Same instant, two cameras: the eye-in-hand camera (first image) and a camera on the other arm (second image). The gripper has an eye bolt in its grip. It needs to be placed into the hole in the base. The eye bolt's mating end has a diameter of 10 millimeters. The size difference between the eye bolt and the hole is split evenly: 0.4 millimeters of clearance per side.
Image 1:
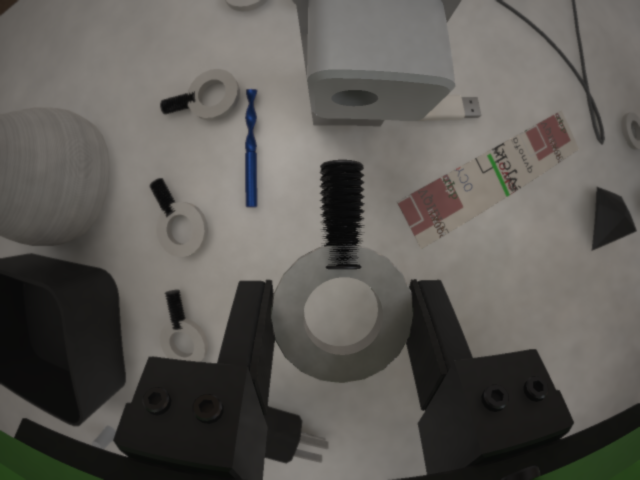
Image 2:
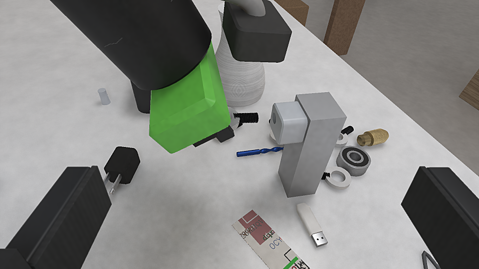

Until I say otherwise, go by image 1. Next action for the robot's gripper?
Swing the eye bolt's back end 5.1° farther from the camera, pivoting on its tip. Move the eye bolt 3.1 mm right. Then slide it straight in.
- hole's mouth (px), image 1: (354, 98)
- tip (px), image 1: (341, 164)
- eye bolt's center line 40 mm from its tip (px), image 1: (342, 344)
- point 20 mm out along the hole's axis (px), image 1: (355, 183)
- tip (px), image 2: (257, 117)
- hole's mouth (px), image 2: (274, 118)
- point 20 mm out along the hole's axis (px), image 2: (253, 120)
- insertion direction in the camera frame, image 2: [0.98, -0.10, 0.17]
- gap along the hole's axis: 15.8 mm
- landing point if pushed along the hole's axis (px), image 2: (273, 116)
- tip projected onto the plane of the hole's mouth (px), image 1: (341, 98)
